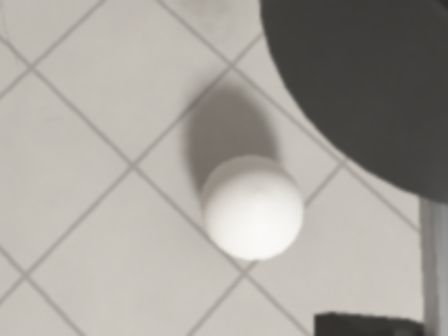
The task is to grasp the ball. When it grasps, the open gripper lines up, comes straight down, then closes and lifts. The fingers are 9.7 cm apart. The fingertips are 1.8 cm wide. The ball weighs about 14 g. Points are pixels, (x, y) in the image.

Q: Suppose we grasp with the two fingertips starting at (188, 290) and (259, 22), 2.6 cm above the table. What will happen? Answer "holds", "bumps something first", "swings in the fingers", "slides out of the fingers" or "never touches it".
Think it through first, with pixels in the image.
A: Way in: clear.
The fingers overlap it by 0.8 cm from their tips.
They meet a corner or a slope.
That's too steep for friction to hold.
Answer: slides out of the fingers
